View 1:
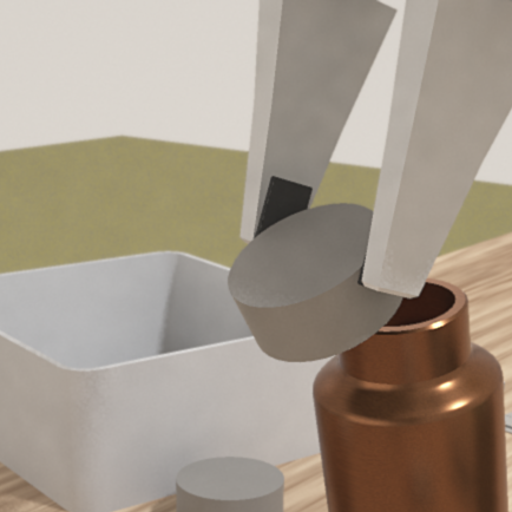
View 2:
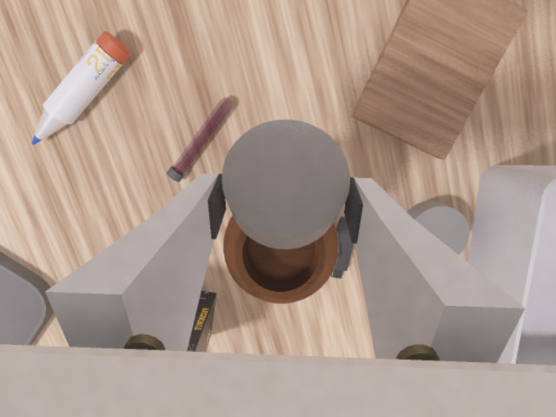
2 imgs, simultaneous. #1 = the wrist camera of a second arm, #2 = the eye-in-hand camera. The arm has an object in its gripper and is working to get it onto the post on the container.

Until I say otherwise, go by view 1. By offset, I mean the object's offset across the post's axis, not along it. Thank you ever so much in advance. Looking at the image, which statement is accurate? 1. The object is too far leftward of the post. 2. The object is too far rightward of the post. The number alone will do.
1
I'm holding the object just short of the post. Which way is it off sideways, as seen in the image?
Left.
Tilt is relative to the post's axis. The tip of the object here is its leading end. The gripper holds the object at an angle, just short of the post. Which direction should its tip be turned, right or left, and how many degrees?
Left, 15 degrees
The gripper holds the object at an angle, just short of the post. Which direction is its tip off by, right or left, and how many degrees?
Right, 15 degrees
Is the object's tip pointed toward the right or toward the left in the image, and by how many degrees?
Toward the right, 15°
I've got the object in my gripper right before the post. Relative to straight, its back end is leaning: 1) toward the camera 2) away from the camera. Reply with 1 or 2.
1
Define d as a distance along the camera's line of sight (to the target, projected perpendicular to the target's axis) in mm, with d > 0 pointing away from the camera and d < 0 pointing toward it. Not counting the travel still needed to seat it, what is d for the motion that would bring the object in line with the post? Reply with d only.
13.2
